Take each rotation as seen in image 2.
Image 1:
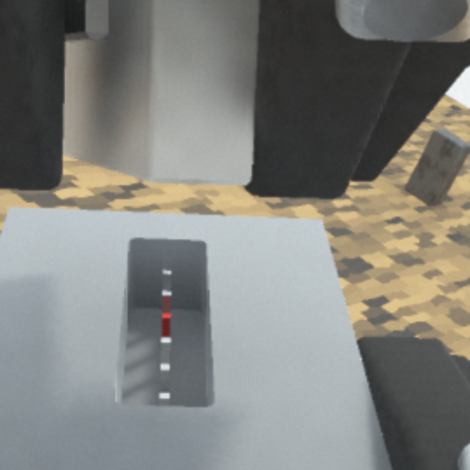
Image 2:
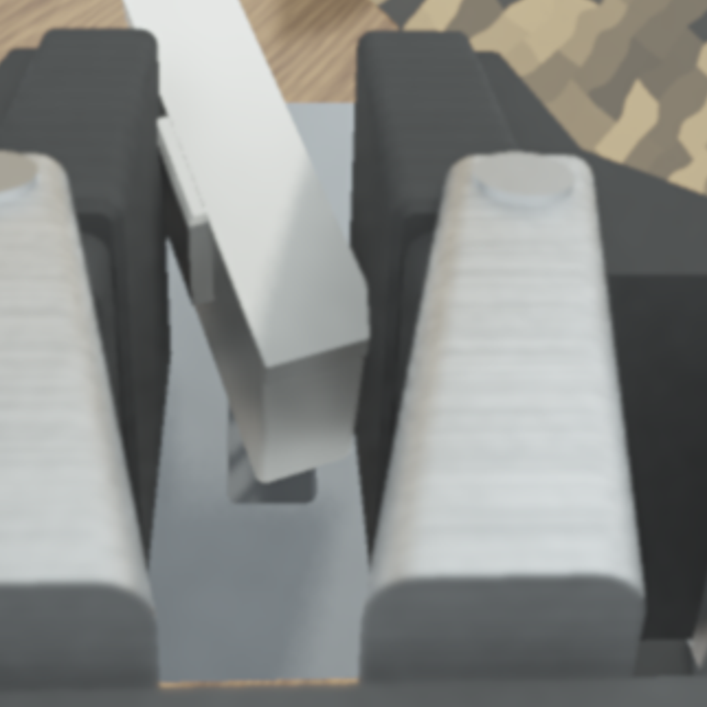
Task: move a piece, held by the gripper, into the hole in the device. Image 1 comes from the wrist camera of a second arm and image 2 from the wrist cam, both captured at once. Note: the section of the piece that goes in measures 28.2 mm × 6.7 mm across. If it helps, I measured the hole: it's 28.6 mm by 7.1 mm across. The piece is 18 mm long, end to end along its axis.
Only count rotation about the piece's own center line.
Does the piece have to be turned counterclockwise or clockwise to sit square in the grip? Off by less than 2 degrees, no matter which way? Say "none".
clockwise
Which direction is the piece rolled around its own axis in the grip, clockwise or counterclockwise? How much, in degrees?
counterclockwise, 18 degrees
